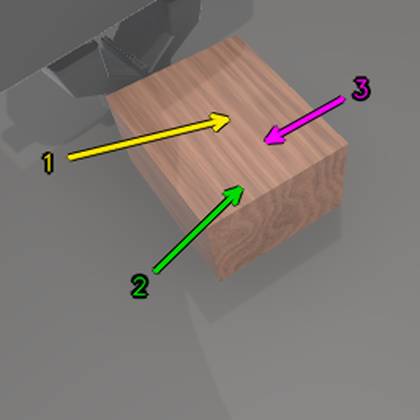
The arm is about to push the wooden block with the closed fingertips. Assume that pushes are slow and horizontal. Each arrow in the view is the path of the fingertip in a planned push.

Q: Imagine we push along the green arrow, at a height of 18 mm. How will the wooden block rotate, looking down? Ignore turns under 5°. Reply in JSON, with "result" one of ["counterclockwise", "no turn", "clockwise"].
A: {"result": "counterclockwise"}
